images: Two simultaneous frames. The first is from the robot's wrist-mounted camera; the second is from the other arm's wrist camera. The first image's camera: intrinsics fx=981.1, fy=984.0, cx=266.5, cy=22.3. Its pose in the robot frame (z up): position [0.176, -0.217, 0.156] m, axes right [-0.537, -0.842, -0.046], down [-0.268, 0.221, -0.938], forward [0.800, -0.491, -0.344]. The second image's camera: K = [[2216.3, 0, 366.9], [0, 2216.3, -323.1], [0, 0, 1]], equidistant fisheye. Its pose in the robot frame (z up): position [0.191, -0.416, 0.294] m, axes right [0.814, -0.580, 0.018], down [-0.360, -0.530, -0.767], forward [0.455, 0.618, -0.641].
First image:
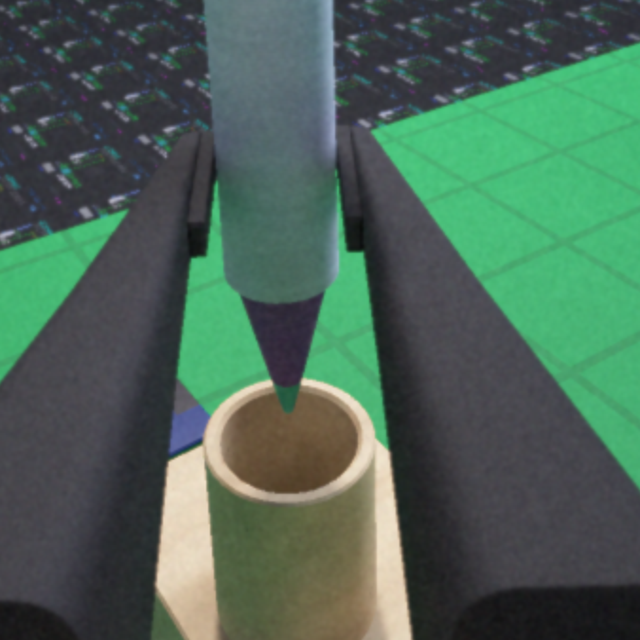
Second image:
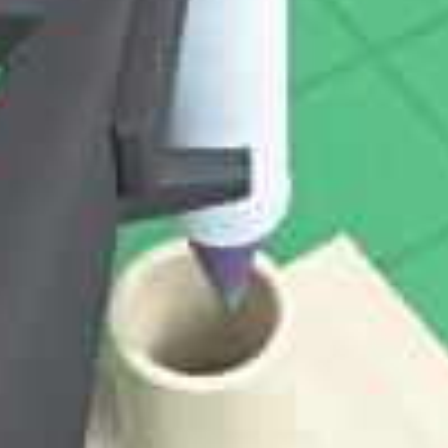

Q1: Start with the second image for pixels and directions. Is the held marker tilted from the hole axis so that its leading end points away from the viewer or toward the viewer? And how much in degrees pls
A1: toward, 0.1°
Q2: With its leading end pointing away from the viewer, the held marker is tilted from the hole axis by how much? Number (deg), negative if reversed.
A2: -0.1
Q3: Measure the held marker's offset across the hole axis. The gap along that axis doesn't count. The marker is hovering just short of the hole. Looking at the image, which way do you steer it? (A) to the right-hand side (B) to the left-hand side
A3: B
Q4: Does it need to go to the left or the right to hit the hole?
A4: left
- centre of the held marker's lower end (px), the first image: (288, 409)
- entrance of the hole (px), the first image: (288, 435)
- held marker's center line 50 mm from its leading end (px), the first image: (272, 92)
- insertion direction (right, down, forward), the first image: [0.05, 0.94, 0.34]
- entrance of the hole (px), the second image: (201, 310)
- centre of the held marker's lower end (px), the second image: (228, 304)
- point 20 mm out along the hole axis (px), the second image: (194, 219)
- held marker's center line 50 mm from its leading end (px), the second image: (216, 54)
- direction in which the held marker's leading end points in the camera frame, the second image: [-0.02, 0.77, 0.64]
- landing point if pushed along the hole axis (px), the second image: (229, 310)
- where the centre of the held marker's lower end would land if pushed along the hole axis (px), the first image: (288, 416)
